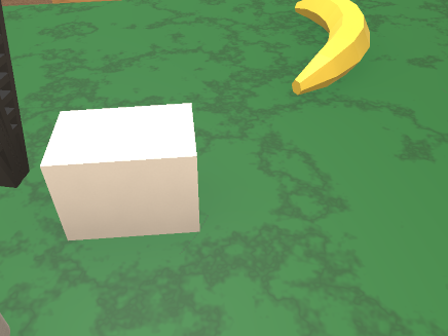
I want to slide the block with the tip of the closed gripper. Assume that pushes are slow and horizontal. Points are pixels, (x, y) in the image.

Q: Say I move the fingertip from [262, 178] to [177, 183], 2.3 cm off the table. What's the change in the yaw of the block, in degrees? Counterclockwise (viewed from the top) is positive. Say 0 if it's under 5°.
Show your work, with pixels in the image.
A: In the image, it goes mostly left.
The center of mass is at [130, 171]. Projected to the push's height, it's at [129, 167].
The push's line passes below the center of mass.
Pushing left, below the center of mass, turns it clockwise.
Answer: -13
